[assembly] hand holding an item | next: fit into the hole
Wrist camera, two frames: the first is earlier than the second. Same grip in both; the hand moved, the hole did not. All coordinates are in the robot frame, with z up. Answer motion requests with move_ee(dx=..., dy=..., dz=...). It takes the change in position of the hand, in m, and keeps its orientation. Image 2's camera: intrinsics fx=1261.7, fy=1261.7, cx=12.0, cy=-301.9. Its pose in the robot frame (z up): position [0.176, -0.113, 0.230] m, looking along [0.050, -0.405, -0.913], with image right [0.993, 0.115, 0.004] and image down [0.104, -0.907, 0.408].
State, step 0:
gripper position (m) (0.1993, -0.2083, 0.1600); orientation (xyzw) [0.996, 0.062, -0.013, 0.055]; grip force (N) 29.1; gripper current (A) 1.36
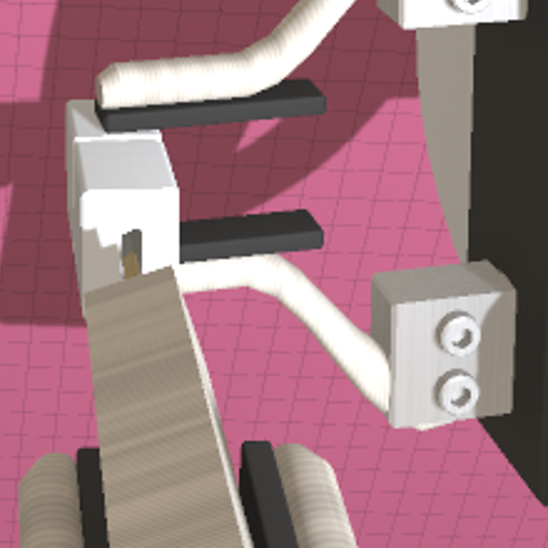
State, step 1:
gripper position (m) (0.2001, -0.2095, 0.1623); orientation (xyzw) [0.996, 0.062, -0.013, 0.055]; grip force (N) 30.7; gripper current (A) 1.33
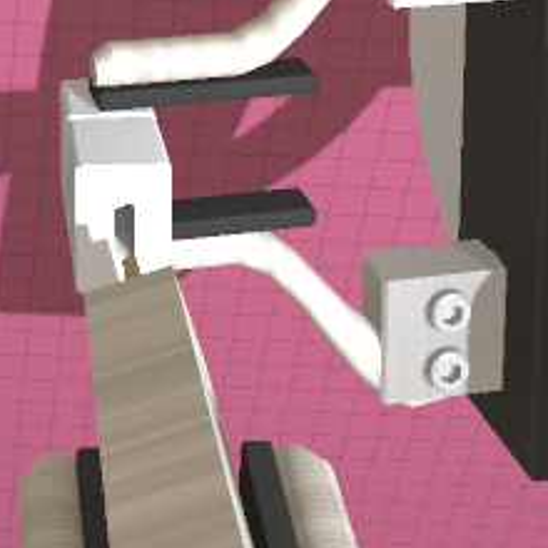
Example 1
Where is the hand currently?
(0.2001, -0.2095, 0.1623)
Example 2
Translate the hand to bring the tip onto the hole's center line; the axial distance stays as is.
move_ee(dx=-0.0009, dy=0.0022, dz=-0.0007)
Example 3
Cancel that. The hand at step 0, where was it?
(0.1993, -0.2083, 0.1600)
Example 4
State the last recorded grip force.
30.7 N
